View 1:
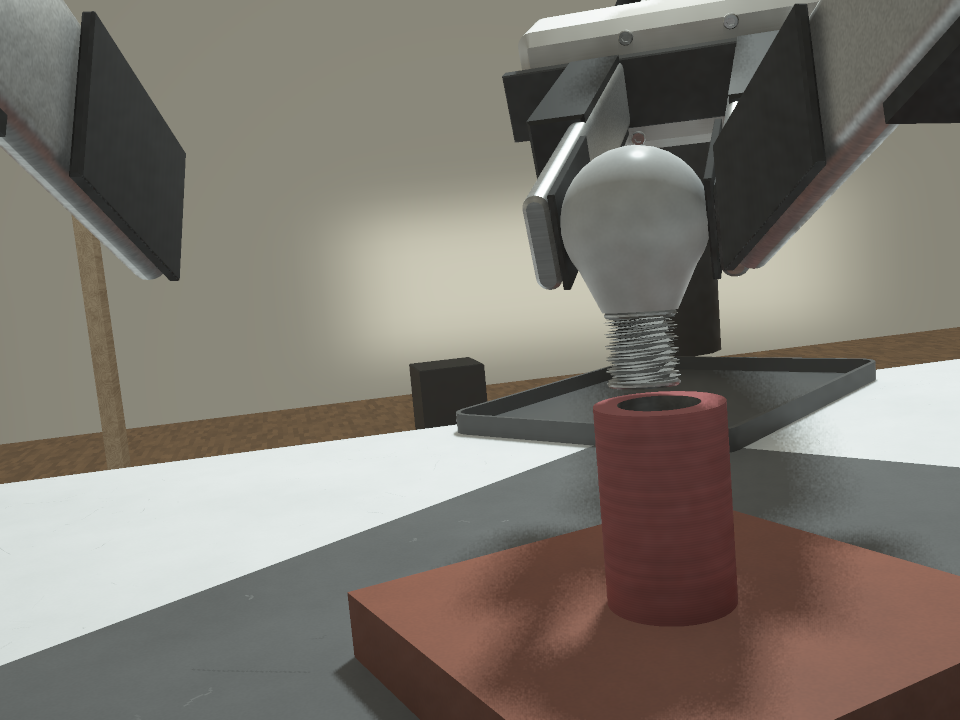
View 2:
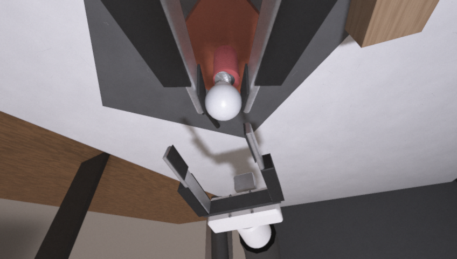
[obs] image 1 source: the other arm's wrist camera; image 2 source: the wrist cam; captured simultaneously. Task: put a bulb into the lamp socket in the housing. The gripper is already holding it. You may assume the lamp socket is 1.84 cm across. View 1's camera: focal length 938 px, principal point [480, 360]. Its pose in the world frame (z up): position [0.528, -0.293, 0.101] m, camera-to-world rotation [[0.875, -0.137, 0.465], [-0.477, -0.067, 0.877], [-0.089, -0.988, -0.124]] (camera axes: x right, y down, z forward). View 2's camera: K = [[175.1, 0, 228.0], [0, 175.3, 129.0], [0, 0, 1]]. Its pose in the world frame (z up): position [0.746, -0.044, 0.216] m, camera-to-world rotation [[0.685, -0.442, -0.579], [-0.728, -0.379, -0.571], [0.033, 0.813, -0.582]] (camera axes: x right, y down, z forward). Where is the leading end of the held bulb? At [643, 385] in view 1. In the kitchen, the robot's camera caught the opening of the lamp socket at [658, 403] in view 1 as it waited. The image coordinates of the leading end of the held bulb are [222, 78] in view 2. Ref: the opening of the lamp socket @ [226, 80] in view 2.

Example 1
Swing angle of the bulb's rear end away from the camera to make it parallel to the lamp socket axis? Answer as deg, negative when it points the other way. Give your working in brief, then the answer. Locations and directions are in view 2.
Leading end at [222, 78]
50 mm back along its center line: [223, 112]
If it were straight, that would be at [223, 114]
The difference has a component of 2.4 px towards the camera
At about 0.75 px/mm, that's 2.4 / 0.75 = 3.2 mm
Its rear end leans asin(3.2 / 50) = 4° that way, so its leading end points away from the camera
=> +4
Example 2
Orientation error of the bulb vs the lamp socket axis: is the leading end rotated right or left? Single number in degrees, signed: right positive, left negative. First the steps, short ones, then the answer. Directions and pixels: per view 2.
Leading end at [222, 78]
50 mm back along its center line: [223, 112]
If it were straight, that would be at [223, 114]
The difference has a component of 0.2 px right
At about 1.15 px/mm, that's 0.2 / 1.15 = 0.2 mm
Its rear end leans asin(0.2 / 50) = 0° that way
=> 0
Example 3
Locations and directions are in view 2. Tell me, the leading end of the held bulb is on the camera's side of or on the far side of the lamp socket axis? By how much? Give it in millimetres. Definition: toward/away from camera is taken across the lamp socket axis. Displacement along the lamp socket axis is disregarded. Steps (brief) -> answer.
View 2: leading end at [222, 78], lamp socket at [226, 80]
View 1: leading end at [643, 385], lamp socket at [658, 403]
Let g be the gap along the axis, d the offset away from view 2's camera, and s the offset to the right in view 2
s ≈ -3.8 mm
In view 2 it looks -2.6 mm out along the axis: 0.63 g + 0.78 d + 0.01 s = -2.6
In view 1 it looks 4.1 mm out along the axis: 0.98 g - 0.18 d - 0.02 s = 4.1
Solving: g = 3.1 mm, d = -5.7 mm
=> camera's side, 5.7 mm
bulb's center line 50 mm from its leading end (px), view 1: [631, 164]
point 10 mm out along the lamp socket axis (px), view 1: [655, 358]
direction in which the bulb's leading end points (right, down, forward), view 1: [0.07, 1.00, 0.06]
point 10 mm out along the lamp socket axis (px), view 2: [226, 86]
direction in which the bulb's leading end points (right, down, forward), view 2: [-0.04, -0.77, 0.63]
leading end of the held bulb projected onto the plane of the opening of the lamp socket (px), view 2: [222, 76]
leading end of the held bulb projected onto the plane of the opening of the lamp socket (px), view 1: [644, 398]
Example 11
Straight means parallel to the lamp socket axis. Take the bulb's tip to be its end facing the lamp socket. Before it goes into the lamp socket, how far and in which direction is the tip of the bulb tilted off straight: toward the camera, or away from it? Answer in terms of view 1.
4° toward the camera
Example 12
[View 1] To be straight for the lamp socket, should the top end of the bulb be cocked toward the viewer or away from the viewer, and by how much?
Toward the viewer, 4°
